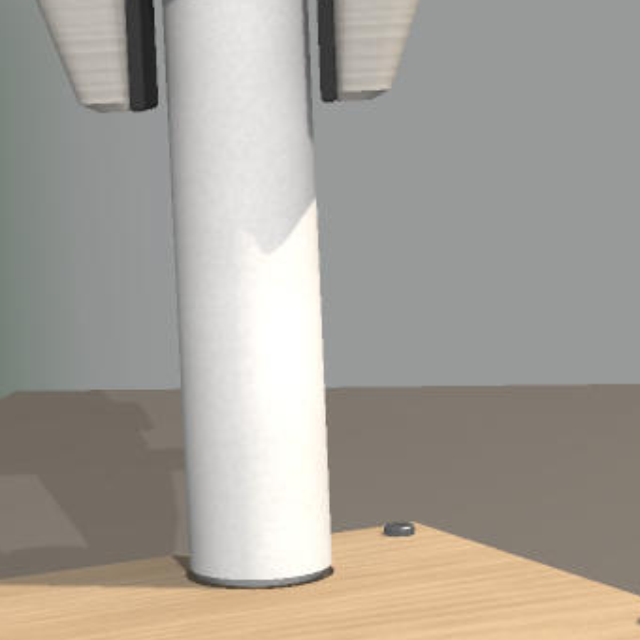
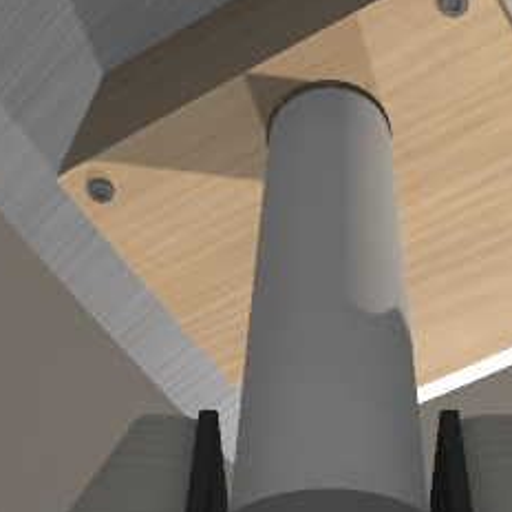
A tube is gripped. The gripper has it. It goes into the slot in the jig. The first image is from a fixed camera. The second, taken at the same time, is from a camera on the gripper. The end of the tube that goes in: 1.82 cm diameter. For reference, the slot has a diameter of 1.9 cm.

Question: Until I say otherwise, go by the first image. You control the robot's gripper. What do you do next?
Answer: It's lined up and straight, so slide it straight in.
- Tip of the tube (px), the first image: (260, 571)
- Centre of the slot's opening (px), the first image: (259, 572)
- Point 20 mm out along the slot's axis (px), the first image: (252, 418)
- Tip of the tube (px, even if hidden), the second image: (329, 138)
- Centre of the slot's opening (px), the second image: (328, 136)
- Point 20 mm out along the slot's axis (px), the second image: (328, 211)
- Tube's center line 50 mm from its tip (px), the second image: (329, 372)
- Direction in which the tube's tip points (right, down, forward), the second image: [0.00, -0.49, 0.87]
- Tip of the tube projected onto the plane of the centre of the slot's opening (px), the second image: (329, 138)
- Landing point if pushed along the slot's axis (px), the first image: (261, 572)
